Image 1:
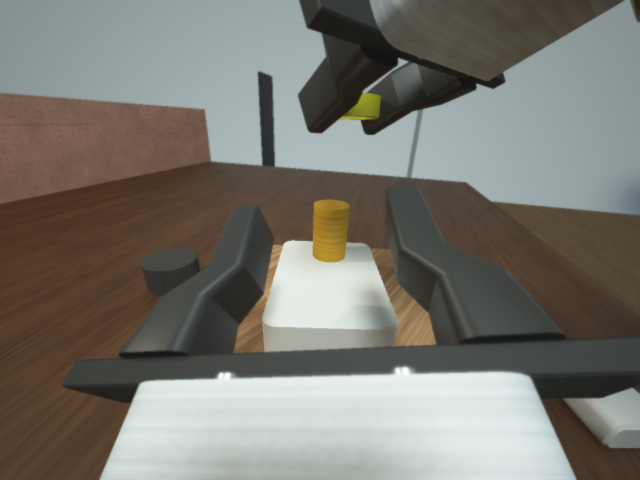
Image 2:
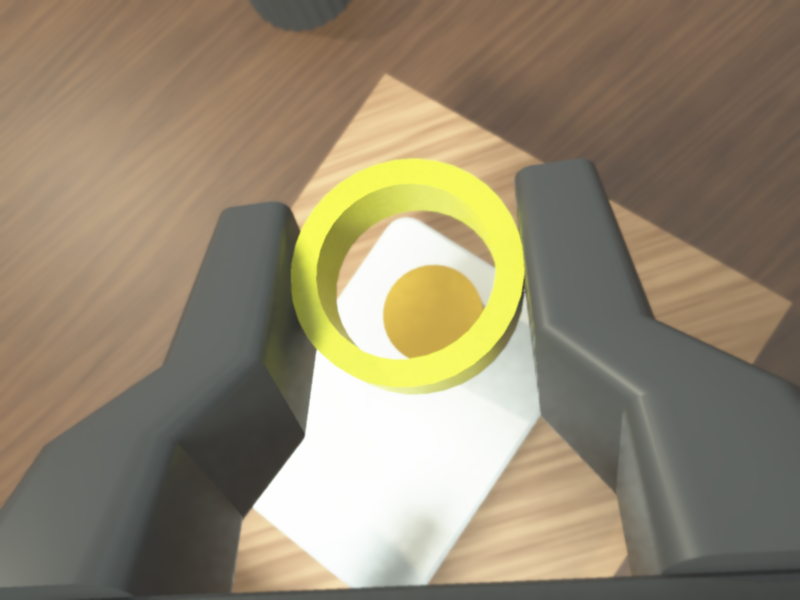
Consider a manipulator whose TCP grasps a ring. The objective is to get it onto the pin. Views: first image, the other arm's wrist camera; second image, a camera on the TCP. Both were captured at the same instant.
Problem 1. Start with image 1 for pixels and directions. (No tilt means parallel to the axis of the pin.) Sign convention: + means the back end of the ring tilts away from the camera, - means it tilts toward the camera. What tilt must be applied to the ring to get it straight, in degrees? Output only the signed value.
-3
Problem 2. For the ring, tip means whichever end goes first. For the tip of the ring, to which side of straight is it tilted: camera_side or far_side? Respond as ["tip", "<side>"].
["tip", "camera_side"]
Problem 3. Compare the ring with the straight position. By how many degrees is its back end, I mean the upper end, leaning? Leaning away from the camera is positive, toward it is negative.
+3°
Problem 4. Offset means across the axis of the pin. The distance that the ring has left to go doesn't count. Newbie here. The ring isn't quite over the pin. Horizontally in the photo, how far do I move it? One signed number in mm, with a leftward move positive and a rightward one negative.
+6.2 mm
